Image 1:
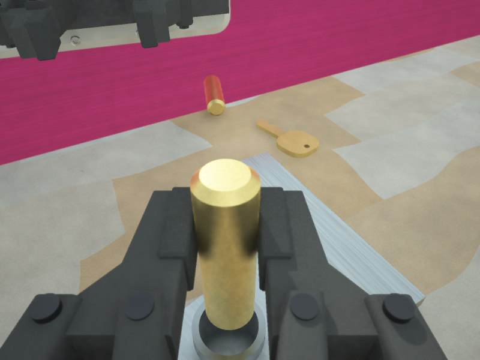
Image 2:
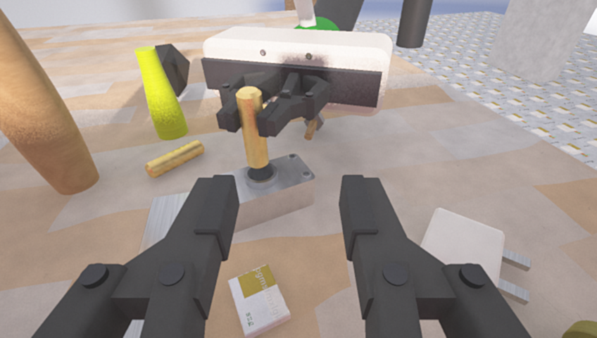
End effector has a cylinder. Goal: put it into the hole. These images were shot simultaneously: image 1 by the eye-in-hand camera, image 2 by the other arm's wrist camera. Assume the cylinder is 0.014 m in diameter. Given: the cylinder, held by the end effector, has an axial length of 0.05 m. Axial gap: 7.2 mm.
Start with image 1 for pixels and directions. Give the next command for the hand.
It's lined up and straight, so slide it straight in.
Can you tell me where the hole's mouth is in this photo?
[228, 324]
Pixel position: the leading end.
[230, 309]
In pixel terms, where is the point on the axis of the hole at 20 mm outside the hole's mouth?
[227, 286]
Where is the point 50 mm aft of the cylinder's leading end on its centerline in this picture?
[225, 175]
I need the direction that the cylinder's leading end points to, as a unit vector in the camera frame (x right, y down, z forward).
[0.00, 0.77, 0.64]
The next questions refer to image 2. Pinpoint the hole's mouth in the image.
[260, 172]
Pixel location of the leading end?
[258, 164]
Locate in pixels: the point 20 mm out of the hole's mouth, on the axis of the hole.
[257, 147]
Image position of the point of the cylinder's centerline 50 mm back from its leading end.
[248, 90]
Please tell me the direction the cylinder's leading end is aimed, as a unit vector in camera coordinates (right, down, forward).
[0.02, 0.78, 0.62]
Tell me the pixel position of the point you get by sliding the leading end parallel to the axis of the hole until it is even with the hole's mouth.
[259, 172]
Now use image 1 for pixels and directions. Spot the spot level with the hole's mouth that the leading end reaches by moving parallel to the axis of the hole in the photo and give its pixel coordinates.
[230, 322]
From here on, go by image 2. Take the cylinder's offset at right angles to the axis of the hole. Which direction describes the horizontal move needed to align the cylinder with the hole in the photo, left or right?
Right
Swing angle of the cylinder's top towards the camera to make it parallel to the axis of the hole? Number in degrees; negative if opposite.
0.0
